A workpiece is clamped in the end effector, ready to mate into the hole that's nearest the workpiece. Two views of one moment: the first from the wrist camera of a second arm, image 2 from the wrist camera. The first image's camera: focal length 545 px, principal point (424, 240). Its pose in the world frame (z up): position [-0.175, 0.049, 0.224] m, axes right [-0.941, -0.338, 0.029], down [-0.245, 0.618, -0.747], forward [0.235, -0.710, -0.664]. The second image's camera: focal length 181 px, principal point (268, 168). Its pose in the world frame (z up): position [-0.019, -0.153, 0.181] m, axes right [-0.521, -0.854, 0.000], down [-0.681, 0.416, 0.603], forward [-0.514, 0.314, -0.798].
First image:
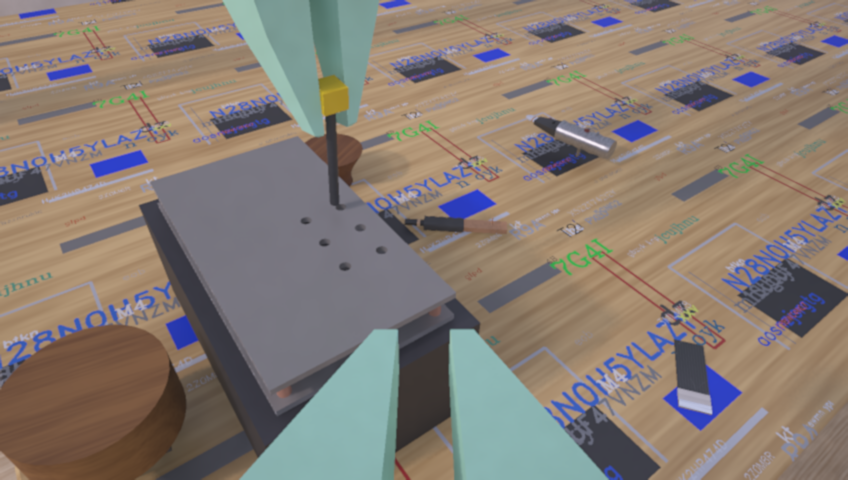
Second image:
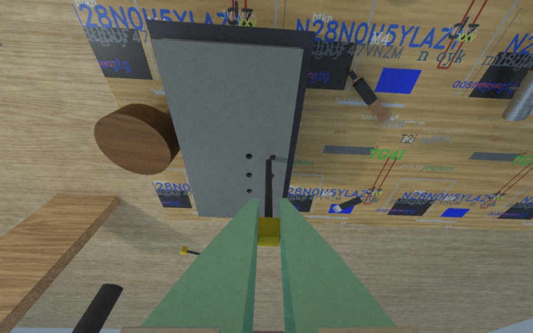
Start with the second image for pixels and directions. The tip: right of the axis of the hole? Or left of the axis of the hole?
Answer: left
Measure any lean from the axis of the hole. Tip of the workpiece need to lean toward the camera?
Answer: No
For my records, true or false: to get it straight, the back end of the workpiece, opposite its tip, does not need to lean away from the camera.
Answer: True
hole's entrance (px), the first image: (340, 207)
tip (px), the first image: (334, 203)
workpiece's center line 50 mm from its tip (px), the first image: (329, 101)
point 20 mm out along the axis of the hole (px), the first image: (337, 169)
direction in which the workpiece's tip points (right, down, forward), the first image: [-0.08, 0.70, 0.71]
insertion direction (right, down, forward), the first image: [-0.03, 0.75, 0.66]
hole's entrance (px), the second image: (272, 157)
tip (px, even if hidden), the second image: (268, 160)
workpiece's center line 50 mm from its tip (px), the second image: (268, 226)
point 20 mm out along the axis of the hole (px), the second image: (273, 175)
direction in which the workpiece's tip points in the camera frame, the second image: [0.00, -0.67, 0.75]
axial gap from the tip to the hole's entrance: 3.6 mm
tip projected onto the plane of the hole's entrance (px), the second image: (268, 158)
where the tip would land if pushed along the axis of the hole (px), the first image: (335, 210)
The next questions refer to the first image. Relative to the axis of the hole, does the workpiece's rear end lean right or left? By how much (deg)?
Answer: right, 2.3 degrees
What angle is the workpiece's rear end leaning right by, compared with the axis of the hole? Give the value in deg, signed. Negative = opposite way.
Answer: +2.3
